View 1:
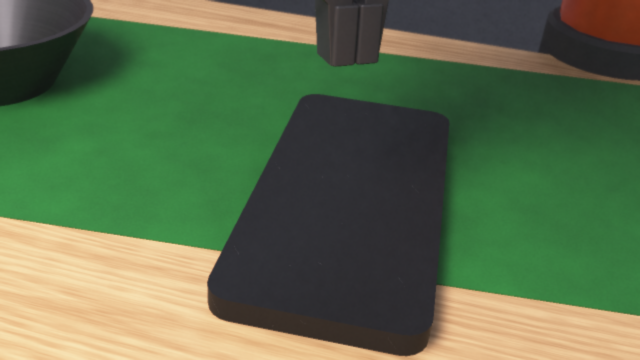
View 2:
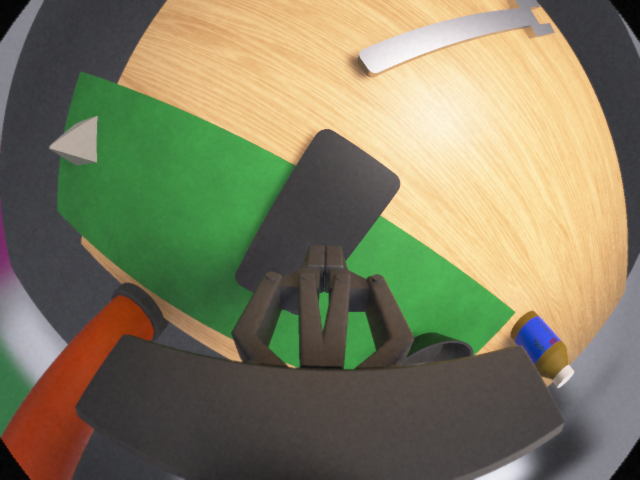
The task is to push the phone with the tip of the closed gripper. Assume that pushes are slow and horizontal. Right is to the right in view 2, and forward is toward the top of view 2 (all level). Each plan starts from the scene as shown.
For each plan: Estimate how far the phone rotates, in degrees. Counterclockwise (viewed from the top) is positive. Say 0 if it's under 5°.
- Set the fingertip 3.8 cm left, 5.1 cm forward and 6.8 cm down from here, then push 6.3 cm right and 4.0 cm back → -38
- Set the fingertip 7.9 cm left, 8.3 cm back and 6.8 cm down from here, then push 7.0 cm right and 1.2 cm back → 17
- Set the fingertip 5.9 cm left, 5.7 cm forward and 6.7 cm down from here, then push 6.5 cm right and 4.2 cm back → -28
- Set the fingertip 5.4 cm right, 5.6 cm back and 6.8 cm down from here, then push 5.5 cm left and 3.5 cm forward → 0
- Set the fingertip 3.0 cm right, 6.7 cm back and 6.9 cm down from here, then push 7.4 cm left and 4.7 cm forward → -39
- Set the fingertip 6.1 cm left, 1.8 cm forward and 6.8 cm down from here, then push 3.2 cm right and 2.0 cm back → 0
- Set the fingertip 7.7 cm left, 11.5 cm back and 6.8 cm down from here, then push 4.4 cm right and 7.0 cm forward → 0
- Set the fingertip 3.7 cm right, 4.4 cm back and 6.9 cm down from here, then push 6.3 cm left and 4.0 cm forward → 0
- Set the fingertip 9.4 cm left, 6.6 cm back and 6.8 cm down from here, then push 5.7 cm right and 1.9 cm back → 25
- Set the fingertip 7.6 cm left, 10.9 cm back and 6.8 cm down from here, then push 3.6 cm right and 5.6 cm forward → 0
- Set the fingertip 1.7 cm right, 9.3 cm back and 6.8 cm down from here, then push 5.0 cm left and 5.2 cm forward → -26
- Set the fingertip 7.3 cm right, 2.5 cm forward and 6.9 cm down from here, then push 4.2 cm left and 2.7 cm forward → 20
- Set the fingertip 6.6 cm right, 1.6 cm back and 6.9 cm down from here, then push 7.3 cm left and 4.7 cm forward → 36
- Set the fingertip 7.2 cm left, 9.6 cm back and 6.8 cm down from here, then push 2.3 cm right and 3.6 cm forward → 0
